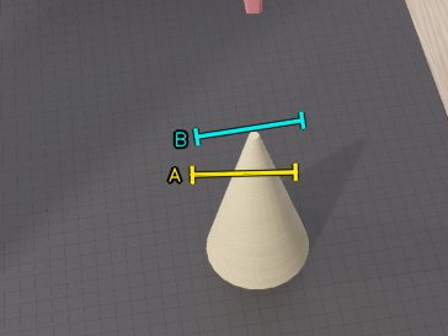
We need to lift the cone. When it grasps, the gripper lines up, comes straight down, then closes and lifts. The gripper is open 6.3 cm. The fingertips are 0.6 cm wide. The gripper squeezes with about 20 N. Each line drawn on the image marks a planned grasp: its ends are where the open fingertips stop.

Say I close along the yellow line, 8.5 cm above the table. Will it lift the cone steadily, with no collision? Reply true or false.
true
